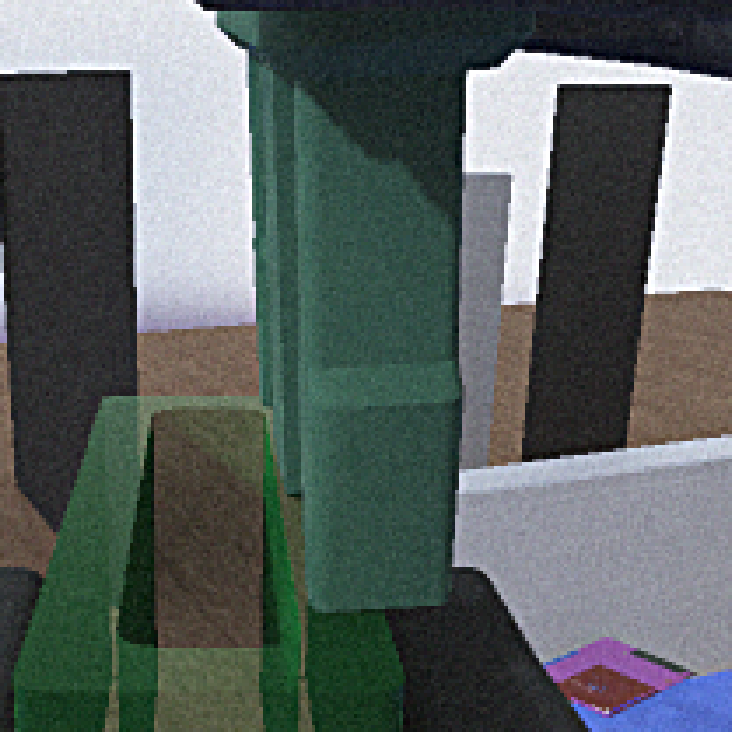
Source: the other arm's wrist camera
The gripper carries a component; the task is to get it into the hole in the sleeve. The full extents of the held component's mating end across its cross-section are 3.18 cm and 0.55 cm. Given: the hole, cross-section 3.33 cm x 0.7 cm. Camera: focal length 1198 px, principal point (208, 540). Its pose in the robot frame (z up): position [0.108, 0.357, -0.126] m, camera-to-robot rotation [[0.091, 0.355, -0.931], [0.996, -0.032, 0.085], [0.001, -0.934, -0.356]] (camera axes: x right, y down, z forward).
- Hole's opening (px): (208, 496)
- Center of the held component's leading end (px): (335, 475)
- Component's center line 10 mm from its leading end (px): (332, 273)
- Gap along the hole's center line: 1.0 mm
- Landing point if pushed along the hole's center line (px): (334, 494)
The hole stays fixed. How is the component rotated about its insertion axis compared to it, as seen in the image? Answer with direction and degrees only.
counterclockwise 2 degrees
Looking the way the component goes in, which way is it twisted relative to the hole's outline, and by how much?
Counterclockwise, 2°
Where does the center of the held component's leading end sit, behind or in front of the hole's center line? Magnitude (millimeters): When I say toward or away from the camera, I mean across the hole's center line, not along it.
Behind, 0.7 mm
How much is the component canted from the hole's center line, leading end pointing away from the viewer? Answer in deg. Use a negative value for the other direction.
3
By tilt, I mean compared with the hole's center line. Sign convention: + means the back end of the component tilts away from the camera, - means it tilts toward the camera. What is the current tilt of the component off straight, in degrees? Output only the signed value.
-3
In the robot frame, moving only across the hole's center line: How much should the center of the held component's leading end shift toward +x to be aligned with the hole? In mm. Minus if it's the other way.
-0.2
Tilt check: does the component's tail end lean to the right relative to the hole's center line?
No
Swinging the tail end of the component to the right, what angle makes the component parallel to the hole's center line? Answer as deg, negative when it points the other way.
3
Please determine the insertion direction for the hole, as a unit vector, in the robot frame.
[-0.01, 0.00, -1.00]
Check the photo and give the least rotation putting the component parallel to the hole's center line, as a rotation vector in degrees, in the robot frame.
[-3, -3, 0]
